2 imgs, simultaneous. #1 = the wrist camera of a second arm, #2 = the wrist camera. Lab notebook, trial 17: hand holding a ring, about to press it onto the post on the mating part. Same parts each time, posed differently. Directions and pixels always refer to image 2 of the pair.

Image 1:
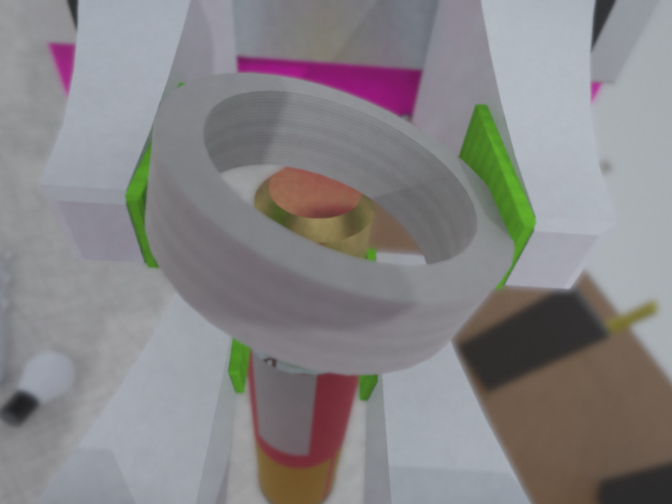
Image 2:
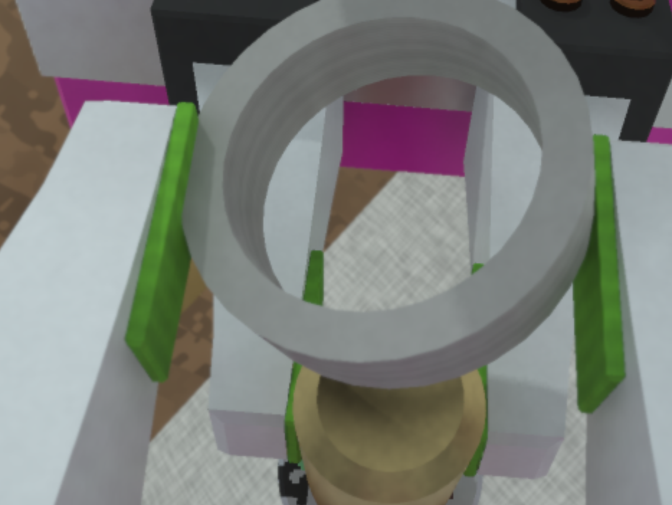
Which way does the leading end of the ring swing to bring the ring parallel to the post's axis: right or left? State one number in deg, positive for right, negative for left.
-15
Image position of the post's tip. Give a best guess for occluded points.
(390, 395)
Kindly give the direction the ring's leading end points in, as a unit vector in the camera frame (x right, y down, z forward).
[0.22, 0.40, 0.89]

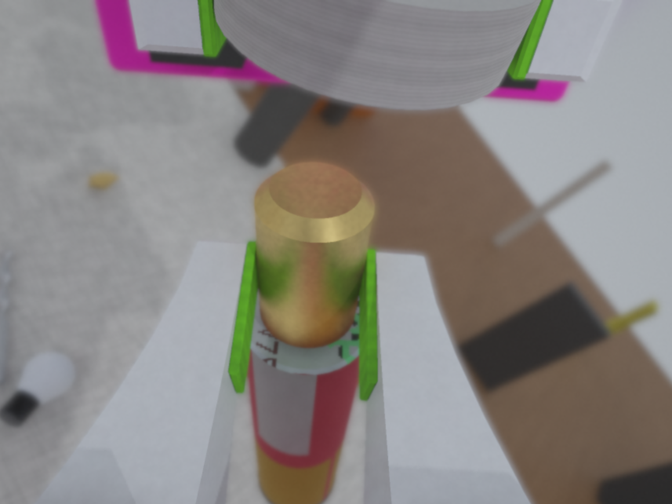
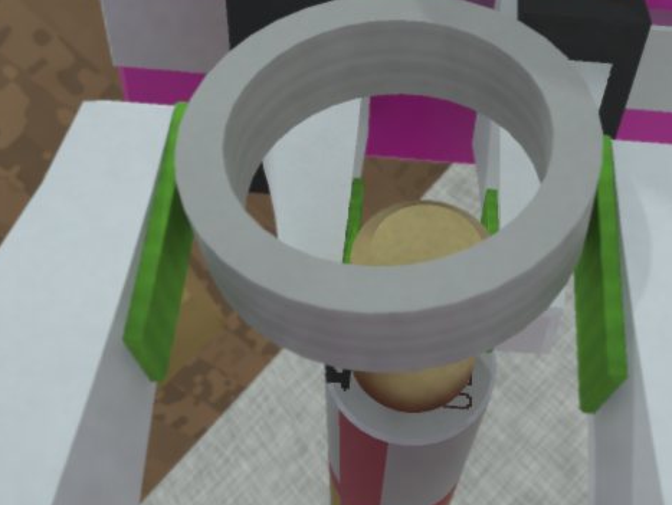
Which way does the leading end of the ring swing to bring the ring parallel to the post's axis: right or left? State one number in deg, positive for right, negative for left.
-6
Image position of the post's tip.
(427, 252)
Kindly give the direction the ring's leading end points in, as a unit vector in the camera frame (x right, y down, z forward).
[0.04, 0.61, 0.79]

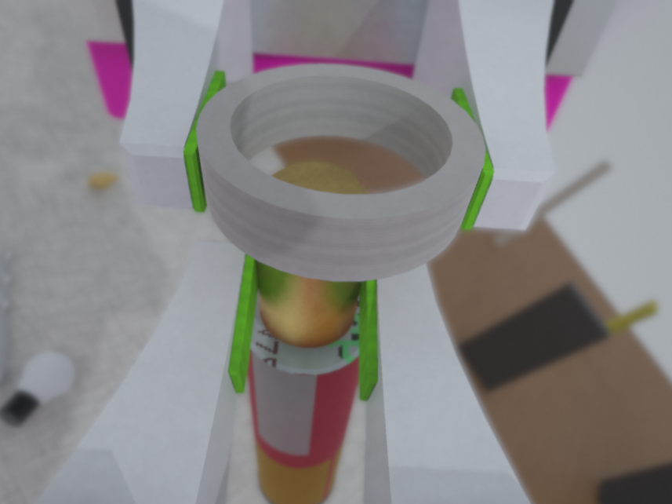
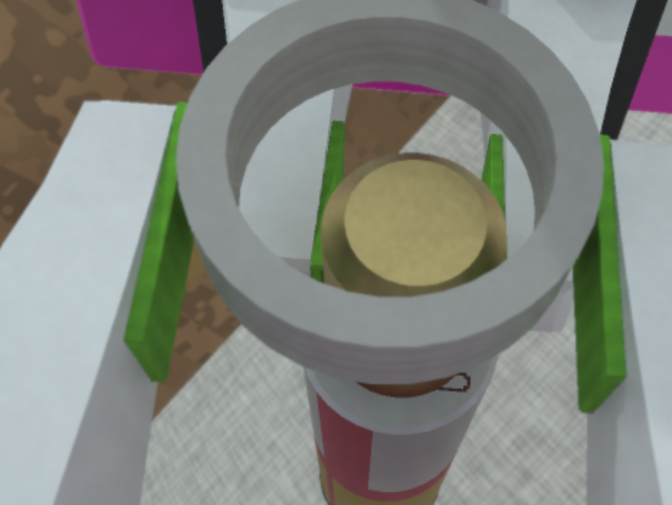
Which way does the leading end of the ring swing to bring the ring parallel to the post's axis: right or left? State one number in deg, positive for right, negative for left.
0
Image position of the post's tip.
(416, 220)
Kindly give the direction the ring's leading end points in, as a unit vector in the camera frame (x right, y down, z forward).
[-0.05, 0.48, 0.88]

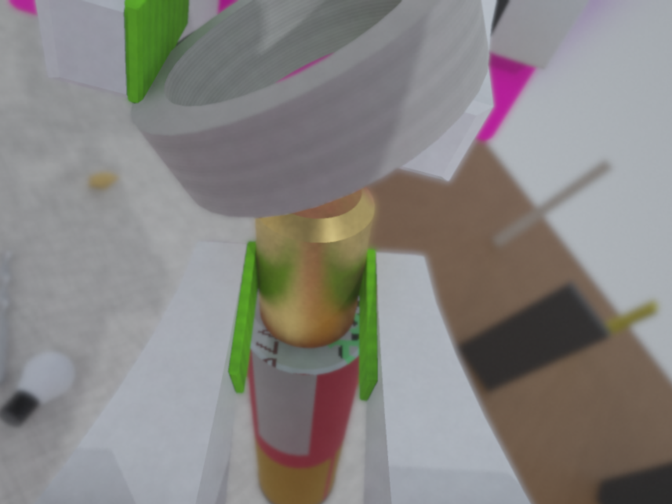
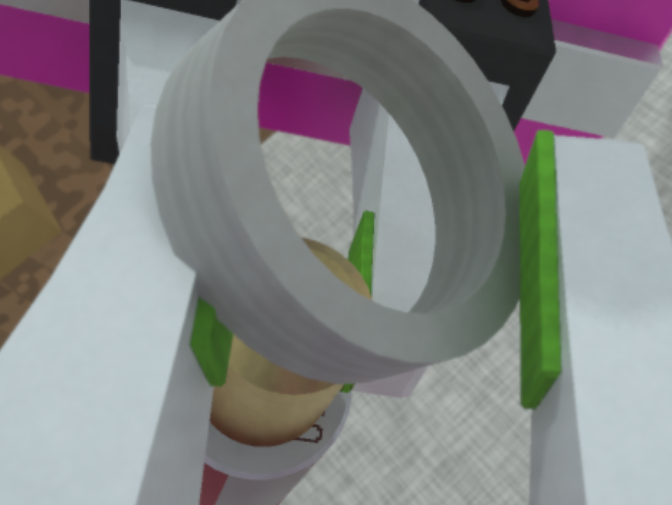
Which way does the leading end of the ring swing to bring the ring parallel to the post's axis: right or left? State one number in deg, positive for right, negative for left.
26
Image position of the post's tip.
(296, 304)
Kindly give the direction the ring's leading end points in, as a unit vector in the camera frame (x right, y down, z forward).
[-0.66, 0.32, 0.68]
